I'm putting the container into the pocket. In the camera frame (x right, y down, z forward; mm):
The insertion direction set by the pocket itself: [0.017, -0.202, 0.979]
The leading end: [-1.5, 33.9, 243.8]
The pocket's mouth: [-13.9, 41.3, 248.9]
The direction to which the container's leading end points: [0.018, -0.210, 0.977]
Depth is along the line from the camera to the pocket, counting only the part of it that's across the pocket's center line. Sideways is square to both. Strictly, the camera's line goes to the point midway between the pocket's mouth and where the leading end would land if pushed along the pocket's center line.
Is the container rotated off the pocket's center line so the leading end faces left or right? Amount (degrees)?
0°

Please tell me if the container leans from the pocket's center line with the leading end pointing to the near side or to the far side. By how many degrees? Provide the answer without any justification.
near side, 1°

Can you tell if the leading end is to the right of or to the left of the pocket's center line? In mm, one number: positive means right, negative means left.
11

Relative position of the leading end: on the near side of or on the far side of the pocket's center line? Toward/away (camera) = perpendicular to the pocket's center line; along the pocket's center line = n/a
near side
